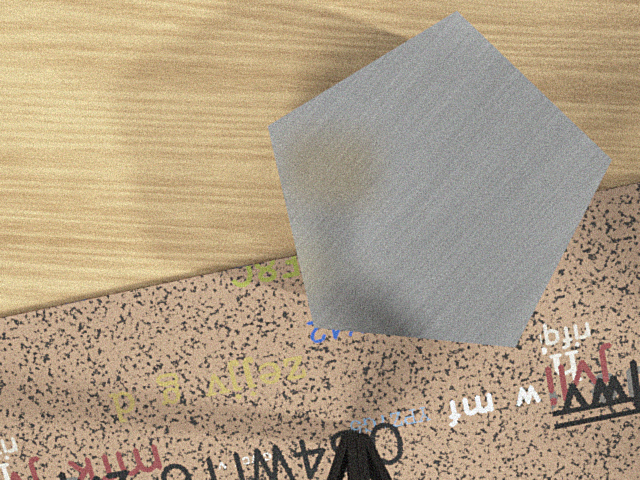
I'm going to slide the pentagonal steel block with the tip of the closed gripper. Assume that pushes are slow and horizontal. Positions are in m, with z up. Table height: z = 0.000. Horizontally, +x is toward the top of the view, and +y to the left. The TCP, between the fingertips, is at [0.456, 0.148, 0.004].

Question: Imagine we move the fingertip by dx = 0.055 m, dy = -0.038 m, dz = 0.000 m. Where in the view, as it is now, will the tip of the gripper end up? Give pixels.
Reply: [485, 271]

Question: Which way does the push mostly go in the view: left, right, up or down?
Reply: up

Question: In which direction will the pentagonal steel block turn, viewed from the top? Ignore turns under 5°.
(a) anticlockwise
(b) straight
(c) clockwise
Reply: a
